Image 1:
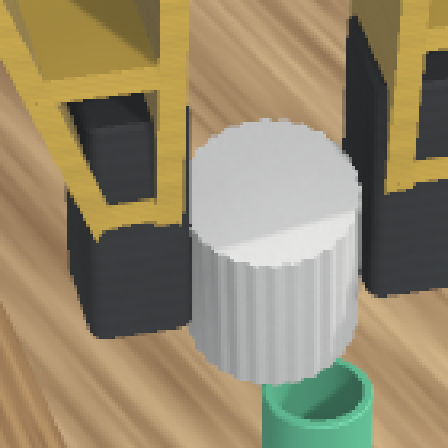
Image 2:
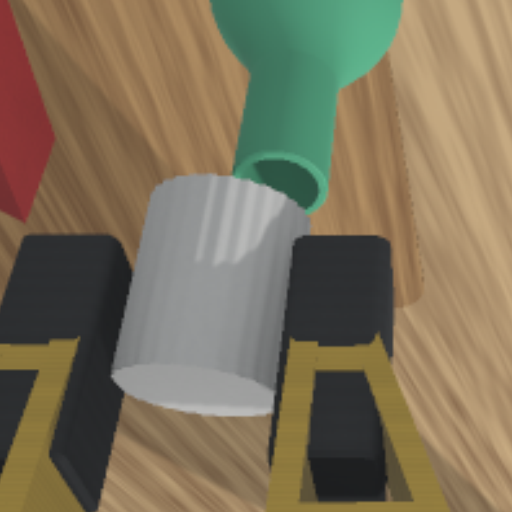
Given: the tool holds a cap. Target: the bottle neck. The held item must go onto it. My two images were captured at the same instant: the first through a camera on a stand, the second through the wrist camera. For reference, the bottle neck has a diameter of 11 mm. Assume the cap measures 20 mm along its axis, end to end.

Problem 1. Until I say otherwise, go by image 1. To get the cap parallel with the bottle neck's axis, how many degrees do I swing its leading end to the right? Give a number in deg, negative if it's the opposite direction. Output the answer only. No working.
-1
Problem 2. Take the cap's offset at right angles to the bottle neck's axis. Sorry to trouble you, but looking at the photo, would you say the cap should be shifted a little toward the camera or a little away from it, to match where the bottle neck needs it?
toward
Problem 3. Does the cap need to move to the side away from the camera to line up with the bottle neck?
No
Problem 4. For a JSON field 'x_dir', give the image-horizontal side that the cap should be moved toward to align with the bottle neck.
right
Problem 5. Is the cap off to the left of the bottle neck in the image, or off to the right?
It's off to the left.
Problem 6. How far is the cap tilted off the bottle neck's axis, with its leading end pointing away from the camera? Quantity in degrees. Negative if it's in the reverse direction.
16
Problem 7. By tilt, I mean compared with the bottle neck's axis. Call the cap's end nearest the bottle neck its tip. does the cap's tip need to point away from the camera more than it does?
no
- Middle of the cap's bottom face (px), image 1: (272, 312)
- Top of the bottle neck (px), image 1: (317, 390)
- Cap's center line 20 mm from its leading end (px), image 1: (270, 192)
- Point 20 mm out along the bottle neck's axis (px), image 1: (321, 230)
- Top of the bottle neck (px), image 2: (279, 187)
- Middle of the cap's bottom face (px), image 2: (231, 213)
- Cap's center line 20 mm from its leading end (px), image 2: (198, 392)
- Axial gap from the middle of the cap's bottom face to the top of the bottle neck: 7.6 mm
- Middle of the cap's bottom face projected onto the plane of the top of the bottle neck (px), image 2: (241, 163)
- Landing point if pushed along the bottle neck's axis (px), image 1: (271, 372)
